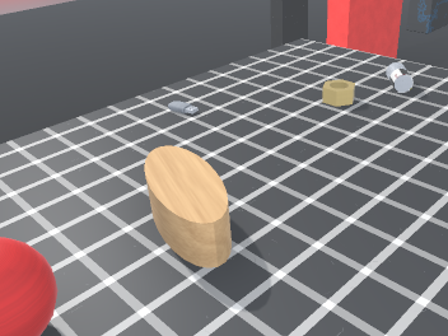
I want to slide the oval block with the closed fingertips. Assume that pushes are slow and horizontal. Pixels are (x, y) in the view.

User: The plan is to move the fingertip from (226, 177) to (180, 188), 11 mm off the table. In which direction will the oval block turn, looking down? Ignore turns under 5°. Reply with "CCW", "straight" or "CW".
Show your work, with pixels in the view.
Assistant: In the view, it goes mostly left.
The center of mass is at (186, 200). Projected to the push's height, it's at (187, 210).
The push's line passes above the center of mass.
Pushing left, above the center of mass, turns it counterclockwise.
Answer: CCW
